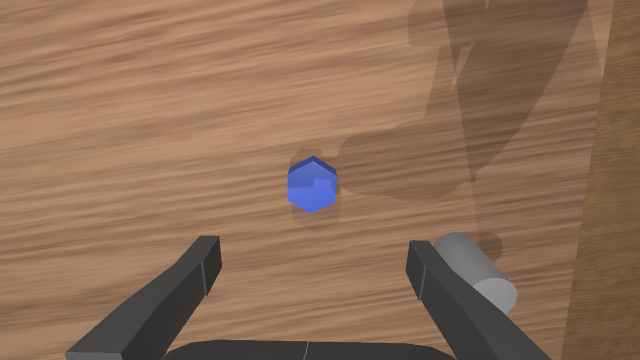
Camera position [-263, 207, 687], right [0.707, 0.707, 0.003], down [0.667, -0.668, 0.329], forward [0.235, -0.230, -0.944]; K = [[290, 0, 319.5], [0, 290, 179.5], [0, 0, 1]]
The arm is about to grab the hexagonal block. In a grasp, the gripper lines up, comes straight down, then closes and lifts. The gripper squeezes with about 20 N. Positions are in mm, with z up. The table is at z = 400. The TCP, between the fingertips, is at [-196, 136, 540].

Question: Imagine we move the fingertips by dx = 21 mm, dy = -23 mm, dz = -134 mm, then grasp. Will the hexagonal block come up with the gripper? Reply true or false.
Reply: false

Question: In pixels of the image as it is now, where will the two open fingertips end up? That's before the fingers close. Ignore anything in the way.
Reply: [262, 206] and [366, 208]

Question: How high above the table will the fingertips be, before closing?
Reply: 6 mm

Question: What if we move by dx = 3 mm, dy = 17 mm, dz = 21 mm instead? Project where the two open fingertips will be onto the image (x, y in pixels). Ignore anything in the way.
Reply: [233, 257] and [448, 262]

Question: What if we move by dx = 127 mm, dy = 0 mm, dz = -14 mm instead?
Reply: [362, 346] and [511, 348]
